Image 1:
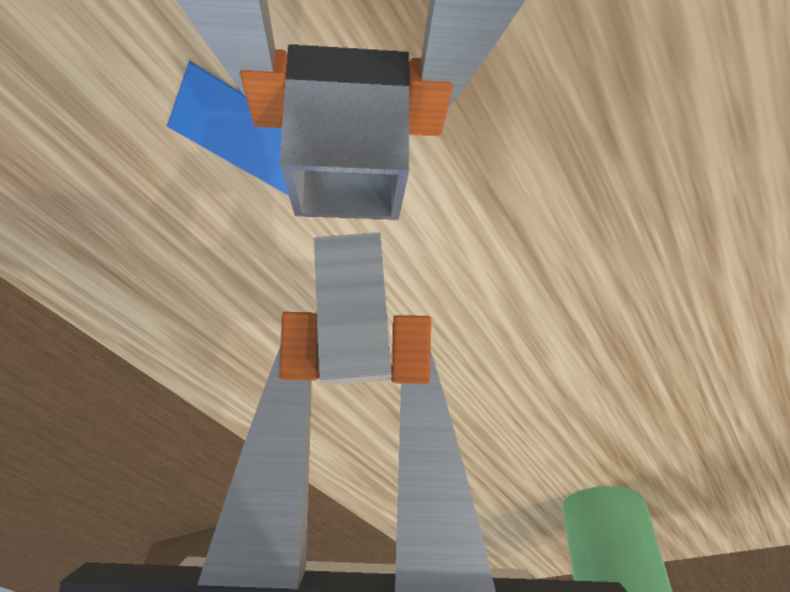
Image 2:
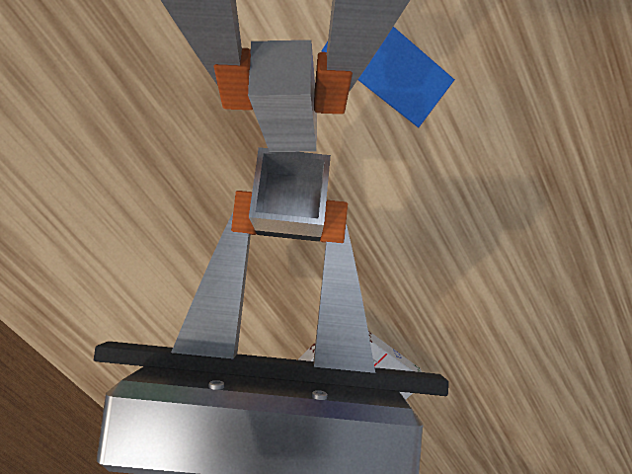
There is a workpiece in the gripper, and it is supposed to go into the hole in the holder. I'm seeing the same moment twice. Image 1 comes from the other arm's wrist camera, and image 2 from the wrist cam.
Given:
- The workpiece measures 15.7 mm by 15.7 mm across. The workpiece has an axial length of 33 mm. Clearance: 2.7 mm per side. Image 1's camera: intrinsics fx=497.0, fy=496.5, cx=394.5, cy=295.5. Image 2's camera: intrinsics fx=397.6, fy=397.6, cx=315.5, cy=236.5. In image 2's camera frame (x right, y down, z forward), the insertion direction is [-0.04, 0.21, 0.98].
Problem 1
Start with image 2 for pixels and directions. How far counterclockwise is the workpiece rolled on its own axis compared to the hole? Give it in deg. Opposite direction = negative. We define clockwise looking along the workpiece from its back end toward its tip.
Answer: 5
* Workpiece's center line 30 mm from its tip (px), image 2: (281, 75)
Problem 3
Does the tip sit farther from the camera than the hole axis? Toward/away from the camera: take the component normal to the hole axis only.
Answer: Yes
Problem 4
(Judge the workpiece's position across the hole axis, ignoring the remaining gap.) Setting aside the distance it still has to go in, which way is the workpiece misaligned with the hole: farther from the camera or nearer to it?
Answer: Farther
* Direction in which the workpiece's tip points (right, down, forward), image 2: [0.05, 0.22, 0.98]
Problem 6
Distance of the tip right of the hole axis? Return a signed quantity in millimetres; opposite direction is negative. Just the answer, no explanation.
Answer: 2
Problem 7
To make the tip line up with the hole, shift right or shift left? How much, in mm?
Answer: Left, 2 mm
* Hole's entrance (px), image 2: (290, 185)
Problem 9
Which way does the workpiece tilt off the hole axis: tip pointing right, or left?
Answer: Right
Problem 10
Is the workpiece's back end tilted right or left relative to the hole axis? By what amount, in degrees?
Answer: Left, 5°
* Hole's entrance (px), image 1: (346, 195)
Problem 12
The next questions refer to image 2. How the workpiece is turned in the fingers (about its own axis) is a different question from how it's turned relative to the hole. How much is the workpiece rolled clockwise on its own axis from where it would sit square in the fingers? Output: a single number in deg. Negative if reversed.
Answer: 0
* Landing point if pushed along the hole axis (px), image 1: (350, 226)
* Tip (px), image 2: (293, 130)
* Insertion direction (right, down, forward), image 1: [0.01, -0.97, 0.24]
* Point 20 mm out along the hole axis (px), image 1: (343, 284)
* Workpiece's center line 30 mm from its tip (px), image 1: (357, 365)
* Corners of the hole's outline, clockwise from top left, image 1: (291, 170), (398, 174), (391, 216), (302, 213)
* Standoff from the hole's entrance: 5 mm
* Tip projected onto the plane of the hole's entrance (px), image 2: (293, 137)
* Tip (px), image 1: (350, 245)
